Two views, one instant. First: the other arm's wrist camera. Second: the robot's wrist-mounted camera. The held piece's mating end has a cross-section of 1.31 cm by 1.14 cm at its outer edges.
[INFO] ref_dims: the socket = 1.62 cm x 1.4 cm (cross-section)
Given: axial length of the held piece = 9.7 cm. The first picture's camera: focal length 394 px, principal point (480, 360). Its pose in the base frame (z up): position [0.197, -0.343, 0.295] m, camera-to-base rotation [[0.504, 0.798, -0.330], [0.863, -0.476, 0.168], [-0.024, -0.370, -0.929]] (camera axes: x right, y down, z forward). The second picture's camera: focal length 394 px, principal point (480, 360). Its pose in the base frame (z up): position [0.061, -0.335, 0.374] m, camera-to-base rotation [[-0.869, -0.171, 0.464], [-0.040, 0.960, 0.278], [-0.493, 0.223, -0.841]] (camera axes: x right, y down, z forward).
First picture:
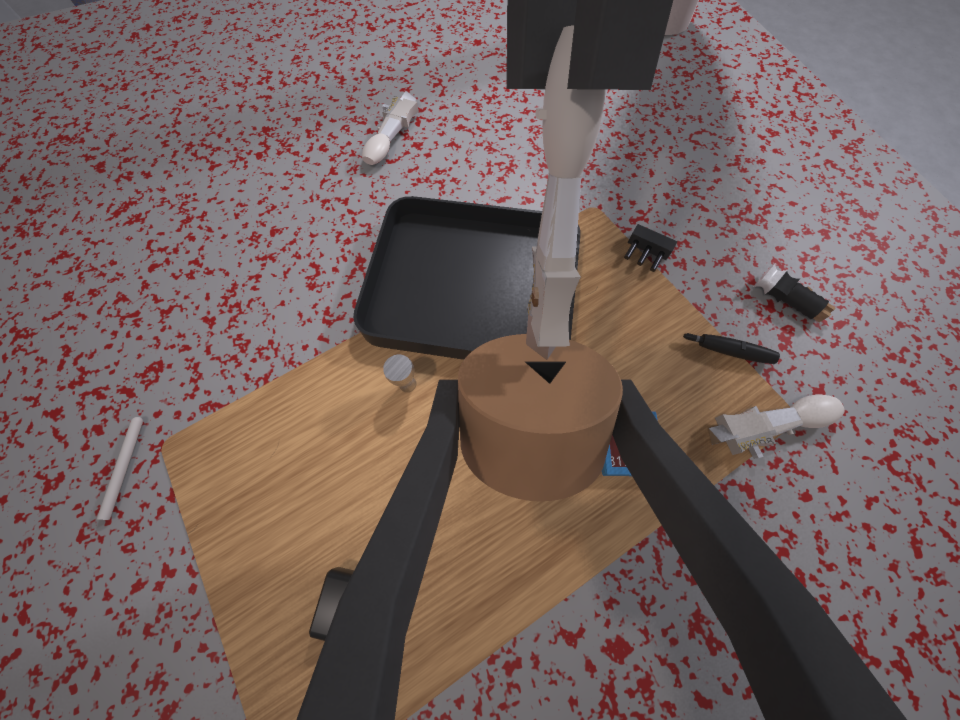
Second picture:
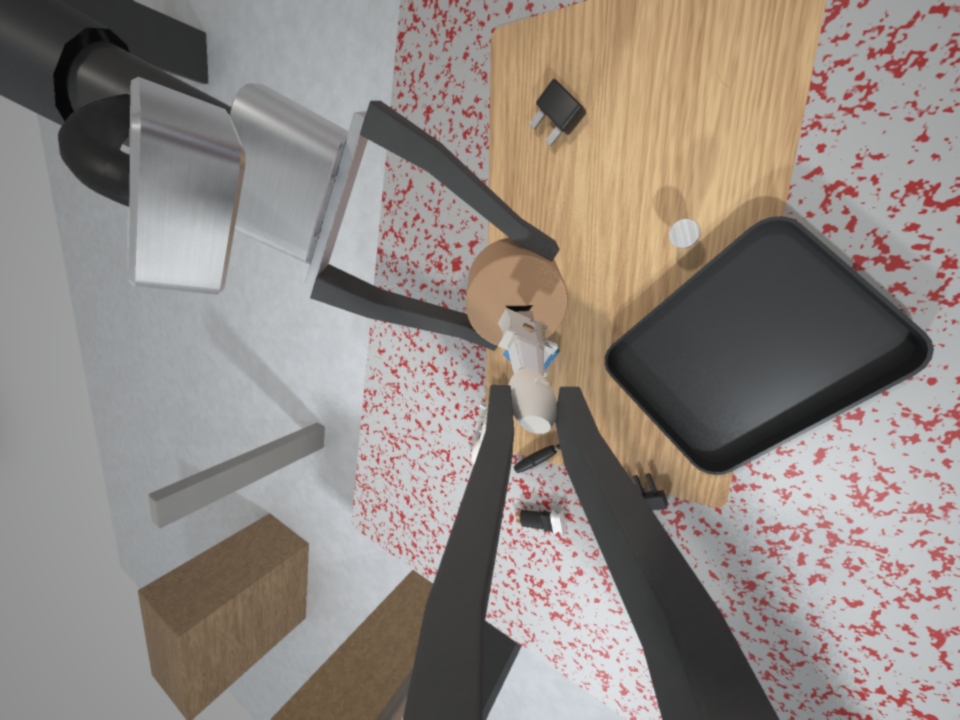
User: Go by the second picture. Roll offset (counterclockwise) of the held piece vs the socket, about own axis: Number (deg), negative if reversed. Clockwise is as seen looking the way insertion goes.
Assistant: 3

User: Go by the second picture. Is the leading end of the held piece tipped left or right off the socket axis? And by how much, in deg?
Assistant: 1° right

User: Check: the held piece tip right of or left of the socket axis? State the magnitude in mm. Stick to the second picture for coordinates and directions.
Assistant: 1 mm right

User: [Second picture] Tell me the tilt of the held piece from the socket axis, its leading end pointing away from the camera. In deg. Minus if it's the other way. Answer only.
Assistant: 1

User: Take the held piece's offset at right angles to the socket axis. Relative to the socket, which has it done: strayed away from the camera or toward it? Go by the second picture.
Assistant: toward

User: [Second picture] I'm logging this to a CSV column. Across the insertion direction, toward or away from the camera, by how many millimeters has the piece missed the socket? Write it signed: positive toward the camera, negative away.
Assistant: 2
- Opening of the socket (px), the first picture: (546, 368)
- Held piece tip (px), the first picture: (543, 349)
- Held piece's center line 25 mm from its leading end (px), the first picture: (550, 291)
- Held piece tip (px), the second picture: (521, 316)
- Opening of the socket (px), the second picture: (518, 312)
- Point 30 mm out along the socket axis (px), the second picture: (522, 336)
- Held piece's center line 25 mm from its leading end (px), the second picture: (524, 337)
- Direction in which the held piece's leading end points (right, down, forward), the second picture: [0.03, -0.55, 0.84]
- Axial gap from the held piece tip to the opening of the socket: 9 mm
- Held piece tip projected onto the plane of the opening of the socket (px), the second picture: (520, 310)
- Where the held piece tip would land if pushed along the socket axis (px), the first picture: (541, 368)

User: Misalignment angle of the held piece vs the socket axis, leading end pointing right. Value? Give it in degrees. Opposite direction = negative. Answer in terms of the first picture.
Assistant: 0

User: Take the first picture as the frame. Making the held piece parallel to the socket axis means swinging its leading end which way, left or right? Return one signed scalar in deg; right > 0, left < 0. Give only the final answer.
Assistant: 0
